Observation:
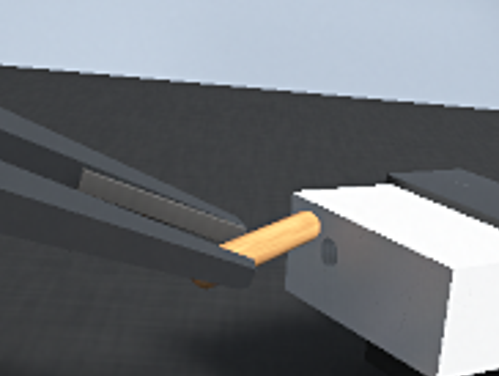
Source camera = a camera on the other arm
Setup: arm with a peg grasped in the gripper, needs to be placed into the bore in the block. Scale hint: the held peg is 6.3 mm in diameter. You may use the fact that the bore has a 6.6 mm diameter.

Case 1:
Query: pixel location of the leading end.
(306, 226)
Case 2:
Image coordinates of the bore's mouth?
(329, 253)
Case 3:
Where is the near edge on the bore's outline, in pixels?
(337, 252)
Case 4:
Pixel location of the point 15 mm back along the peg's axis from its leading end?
(271, 241)
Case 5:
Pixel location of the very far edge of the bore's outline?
(320, 253)
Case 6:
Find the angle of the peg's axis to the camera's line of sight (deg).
30
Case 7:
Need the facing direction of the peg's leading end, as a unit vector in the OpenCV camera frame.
[0.43, -0.30, 0.85]
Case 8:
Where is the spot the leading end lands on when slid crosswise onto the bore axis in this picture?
(304, 256)
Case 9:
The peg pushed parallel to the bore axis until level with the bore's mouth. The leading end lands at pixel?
(331, 223)
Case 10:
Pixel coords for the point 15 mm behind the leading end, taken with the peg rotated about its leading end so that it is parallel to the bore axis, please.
(244, 232)
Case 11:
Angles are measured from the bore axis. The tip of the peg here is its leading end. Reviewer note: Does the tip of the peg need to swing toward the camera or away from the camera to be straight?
The tip needs to swing 28° toward the camera.
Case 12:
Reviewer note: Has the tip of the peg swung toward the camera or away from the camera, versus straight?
The tip has swung 28° away from the camera.
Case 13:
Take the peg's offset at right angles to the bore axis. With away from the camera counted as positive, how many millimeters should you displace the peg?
2.2 mm
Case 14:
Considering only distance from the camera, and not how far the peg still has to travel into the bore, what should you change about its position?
Move it farther from the camera
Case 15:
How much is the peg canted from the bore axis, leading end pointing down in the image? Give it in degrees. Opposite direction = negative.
-9
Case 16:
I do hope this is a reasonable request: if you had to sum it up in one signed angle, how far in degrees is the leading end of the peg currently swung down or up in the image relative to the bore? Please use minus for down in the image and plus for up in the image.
+9°
